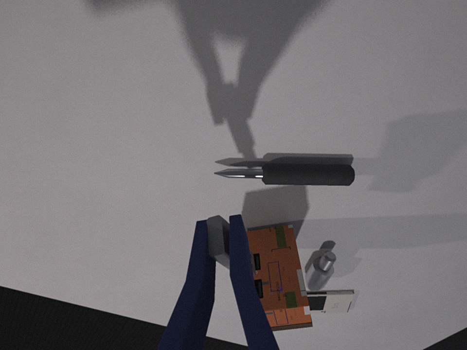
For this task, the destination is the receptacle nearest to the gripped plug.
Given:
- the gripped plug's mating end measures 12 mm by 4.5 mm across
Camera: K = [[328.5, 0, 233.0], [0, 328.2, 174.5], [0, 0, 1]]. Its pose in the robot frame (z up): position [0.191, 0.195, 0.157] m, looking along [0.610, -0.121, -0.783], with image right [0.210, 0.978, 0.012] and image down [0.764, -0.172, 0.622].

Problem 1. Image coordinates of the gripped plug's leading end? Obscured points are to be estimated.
(250, 264)

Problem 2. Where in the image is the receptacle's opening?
(258, 288)

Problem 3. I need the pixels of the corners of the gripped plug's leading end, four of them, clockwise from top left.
(245, 254), (253, 252), (256, 274), (248, 276)

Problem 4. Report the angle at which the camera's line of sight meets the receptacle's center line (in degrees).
33

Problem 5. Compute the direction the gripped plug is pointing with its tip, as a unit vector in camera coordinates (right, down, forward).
[0.36, 0.48, 0.80]

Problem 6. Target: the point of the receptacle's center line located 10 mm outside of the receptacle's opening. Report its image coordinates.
(255, 279)

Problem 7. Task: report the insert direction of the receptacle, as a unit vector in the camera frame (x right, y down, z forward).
[0.21, 0.76, 0.61]

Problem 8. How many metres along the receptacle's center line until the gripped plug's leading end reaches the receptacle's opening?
0.0248 m

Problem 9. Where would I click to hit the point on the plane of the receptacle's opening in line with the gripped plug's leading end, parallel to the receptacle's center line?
(258, 290)

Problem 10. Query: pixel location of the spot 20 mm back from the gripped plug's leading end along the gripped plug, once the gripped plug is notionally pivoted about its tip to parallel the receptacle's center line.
(243, 240)

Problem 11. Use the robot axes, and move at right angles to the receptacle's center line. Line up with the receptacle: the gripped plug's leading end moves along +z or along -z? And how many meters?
0.0009 m -z

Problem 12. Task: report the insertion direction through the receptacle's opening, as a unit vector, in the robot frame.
[1.00, 0.00, 0.00]

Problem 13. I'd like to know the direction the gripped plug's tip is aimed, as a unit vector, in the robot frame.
[0.93, 0.17, -0.32]

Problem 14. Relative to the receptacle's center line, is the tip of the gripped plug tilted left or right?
right

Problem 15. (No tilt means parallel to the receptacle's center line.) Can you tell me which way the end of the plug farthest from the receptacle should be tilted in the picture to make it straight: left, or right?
Right

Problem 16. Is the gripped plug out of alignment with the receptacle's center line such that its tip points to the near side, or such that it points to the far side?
far side
